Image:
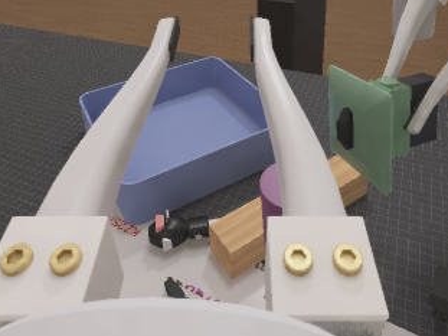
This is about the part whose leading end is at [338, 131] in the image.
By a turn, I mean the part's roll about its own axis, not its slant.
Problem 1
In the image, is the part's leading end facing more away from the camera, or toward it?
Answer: toward
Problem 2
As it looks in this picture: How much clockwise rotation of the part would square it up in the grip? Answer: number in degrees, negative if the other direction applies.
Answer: 7
